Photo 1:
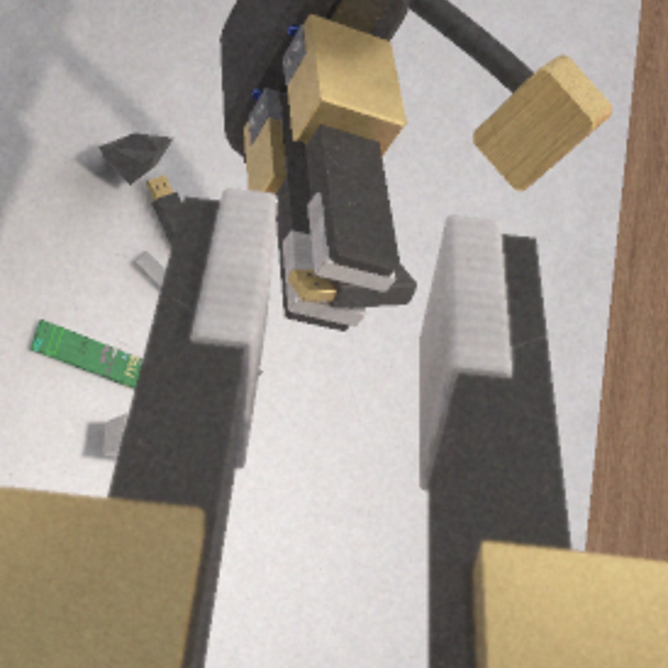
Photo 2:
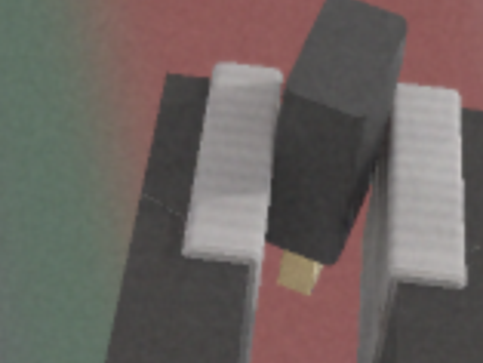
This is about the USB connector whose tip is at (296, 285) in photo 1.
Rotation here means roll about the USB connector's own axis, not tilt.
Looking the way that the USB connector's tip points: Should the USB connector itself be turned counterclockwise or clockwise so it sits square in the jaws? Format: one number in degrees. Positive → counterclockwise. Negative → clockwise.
16

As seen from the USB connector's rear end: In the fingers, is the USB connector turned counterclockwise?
no

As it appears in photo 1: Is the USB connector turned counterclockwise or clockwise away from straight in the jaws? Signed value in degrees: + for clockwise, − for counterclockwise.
-16

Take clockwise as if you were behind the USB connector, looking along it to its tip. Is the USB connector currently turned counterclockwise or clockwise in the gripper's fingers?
clockwise
